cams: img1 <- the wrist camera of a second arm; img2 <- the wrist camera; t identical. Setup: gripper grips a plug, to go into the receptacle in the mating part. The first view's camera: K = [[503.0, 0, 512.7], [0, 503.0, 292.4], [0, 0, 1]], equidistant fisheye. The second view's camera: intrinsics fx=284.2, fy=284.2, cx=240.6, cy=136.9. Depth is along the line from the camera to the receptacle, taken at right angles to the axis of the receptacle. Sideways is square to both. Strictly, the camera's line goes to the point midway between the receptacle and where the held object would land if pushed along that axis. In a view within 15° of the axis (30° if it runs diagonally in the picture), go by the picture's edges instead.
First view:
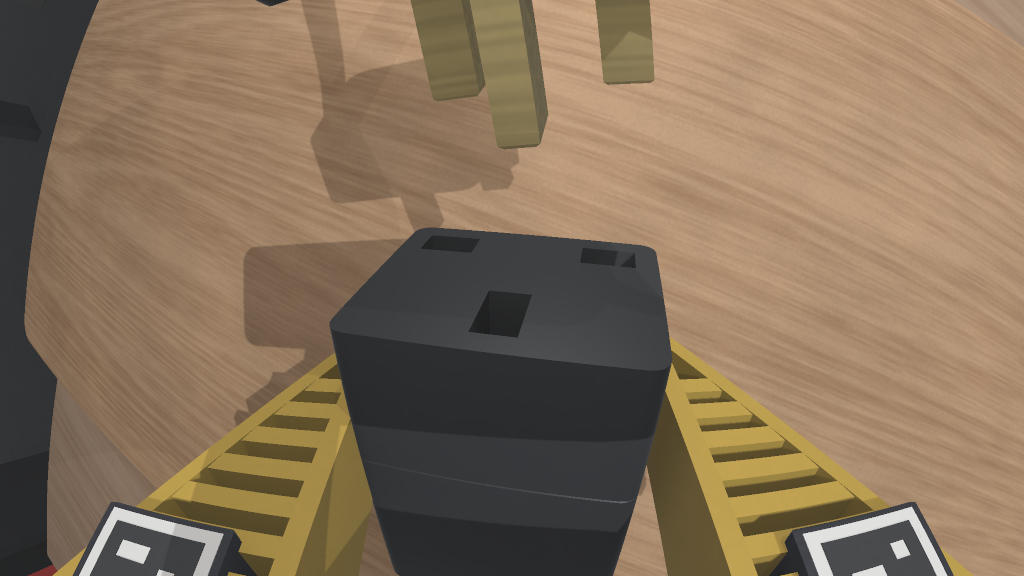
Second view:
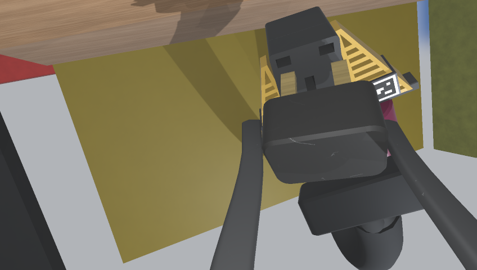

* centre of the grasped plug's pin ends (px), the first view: (533, 109)
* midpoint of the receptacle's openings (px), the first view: (515, 281)
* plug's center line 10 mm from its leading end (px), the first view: (520, 23)
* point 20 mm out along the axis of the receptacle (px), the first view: (517, 112)
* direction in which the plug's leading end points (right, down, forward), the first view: [0.15, 0.77, 0.62]
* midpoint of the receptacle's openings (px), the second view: (308, 71)
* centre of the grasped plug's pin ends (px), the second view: (316, 84)
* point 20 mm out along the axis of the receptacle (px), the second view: (314, 91)
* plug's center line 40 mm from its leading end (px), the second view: (324, 157)
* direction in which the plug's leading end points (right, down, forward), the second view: [0.07, -0.80, 0.59]
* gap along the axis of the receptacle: 1.99 cm
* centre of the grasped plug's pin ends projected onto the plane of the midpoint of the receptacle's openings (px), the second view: (309, 65)
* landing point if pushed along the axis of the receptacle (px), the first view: (529, 270)
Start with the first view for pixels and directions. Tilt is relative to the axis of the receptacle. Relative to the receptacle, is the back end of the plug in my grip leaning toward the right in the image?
No
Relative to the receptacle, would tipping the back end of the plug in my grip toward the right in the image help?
Yes
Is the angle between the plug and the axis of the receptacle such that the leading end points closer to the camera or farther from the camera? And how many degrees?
farther, 11°
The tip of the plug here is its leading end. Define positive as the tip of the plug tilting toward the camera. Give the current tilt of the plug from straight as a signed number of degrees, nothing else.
-11
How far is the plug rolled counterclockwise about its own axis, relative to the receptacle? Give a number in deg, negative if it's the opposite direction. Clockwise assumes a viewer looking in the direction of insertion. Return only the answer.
1
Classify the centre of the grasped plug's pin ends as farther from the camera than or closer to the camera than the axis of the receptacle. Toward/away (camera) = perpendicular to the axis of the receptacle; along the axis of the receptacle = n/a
farther
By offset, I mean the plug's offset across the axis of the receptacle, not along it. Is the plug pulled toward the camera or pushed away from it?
pushed
